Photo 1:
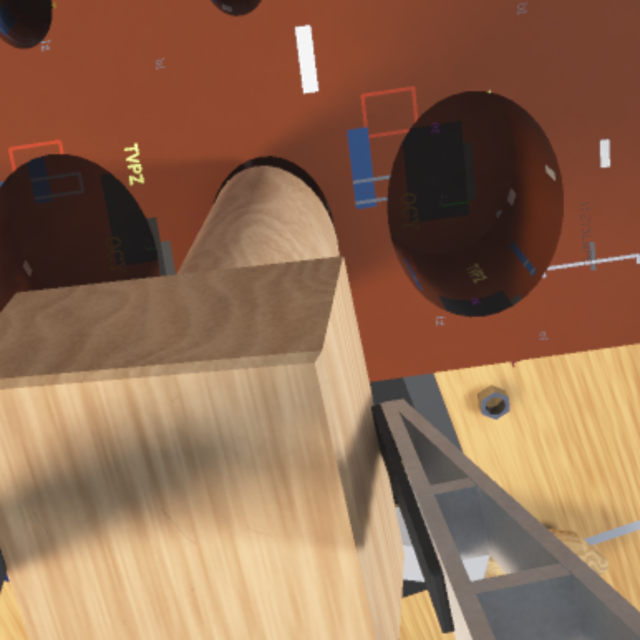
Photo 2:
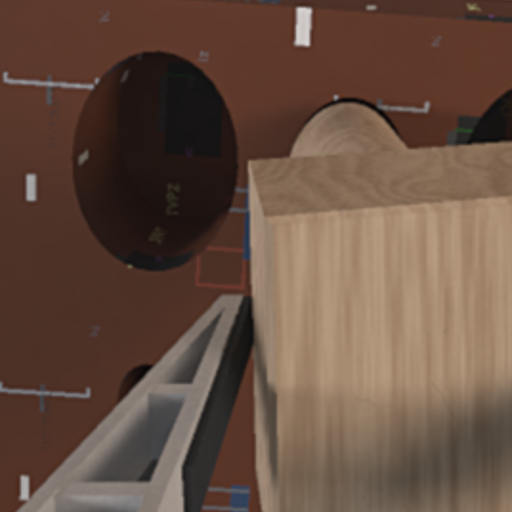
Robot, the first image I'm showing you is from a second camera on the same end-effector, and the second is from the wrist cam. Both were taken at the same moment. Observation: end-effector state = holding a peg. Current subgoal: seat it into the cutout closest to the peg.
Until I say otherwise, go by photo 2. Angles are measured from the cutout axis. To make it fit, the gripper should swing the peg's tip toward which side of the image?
Right
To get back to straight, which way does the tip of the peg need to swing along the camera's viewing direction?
Toward the camera
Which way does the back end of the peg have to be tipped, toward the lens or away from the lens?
Away from the lens
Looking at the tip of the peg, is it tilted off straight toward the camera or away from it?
Away
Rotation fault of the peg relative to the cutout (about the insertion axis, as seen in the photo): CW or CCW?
CCW
